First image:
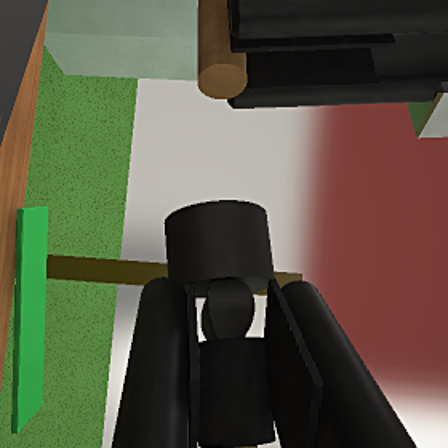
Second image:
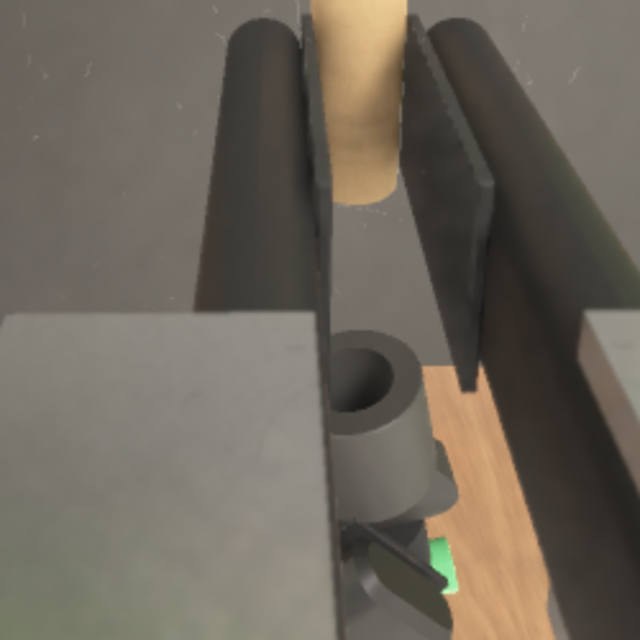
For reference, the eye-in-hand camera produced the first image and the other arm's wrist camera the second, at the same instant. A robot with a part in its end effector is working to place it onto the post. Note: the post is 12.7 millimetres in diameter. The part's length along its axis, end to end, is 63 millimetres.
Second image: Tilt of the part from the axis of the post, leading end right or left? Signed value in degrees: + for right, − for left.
-11
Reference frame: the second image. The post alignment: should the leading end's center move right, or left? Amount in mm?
Left, 1 mm
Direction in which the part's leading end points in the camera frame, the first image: [-0.08, -0.96, 0.28]
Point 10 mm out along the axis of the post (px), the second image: x=350, y=236
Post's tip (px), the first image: x=222, y=82
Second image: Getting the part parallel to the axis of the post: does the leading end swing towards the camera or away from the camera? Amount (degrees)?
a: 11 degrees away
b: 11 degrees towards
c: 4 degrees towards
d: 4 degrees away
c
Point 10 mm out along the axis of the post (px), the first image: x=222, y=113
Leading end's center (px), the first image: x=215, y=217
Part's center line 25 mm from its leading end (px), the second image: x=375, y=502
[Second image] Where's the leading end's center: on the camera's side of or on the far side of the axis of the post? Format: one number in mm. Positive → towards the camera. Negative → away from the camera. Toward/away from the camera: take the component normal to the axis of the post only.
-2
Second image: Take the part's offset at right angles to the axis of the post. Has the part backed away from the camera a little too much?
Yes
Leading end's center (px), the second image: x=351, y=378
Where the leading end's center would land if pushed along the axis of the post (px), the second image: x=359, y=169
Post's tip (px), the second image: x=352, y=177
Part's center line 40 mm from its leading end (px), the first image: x=233, y=404
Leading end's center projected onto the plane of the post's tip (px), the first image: x=214, y=85
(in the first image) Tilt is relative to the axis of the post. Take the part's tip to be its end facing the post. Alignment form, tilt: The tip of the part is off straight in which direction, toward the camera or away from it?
The tip is off straight by 11° toward the camera.
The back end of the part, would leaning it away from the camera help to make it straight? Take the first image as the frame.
No
